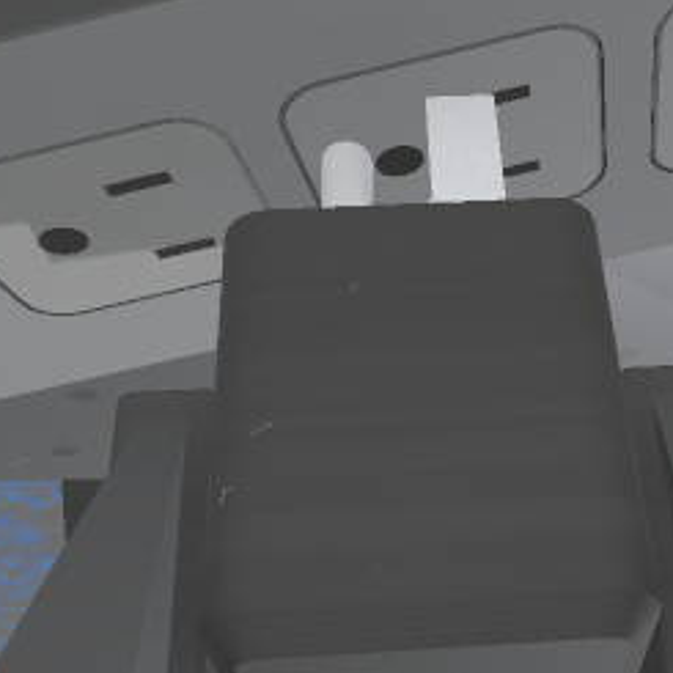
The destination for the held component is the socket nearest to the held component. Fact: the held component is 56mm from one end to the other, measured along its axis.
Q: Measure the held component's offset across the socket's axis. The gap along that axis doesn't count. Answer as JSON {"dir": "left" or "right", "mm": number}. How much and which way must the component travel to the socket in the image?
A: {"dir": "right", "mm": 4.8}

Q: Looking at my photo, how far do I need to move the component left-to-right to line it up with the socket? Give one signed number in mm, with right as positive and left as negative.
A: +4.8 mm

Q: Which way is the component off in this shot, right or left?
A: It's off to the left.

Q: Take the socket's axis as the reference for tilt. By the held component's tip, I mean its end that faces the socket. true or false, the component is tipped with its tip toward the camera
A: false

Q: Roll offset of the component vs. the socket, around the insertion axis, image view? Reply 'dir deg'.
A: cw 10

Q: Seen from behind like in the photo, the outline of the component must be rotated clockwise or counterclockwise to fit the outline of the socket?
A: counterclockwise

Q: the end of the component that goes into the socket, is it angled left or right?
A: right

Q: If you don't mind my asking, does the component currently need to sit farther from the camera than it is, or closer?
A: farther

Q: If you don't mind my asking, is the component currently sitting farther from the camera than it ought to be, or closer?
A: closer
